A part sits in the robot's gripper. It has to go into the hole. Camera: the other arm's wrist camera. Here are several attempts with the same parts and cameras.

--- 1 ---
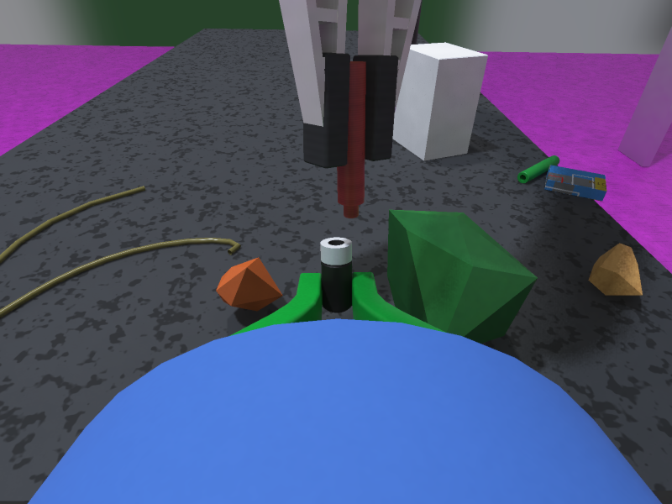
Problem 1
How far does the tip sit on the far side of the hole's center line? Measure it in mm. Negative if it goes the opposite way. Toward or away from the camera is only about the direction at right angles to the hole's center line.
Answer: -1.6
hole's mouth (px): (336, 242)
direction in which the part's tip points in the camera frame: [0.02, 0.88, 0.47]

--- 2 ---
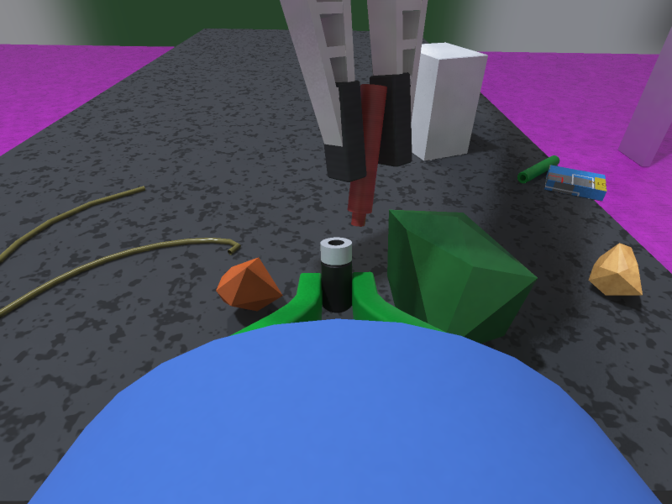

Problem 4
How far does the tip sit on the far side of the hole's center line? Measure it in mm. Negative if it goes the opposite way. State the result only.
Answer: 6.5
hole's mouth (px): (336, 242)
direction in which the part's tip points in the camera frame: [-0.10, 0.95, 0.29]

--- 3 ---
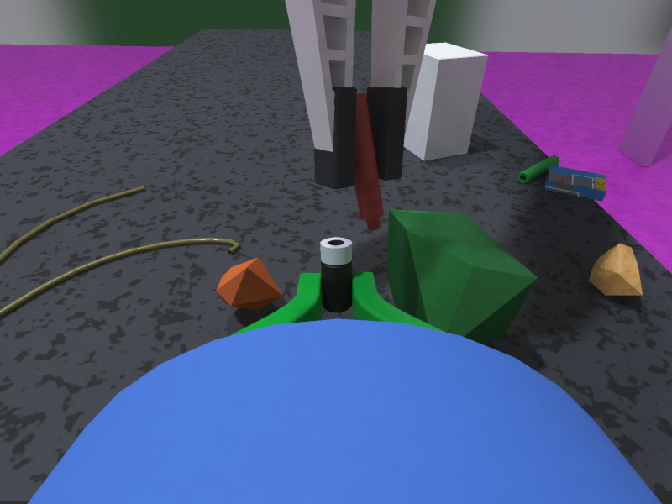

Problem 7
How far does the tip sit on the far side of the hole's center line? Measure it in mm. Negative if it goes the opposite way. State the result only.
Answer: 10.7
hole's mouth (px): (336, 242)
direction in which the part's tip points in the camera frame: [0.20, 0.85, 0.48]
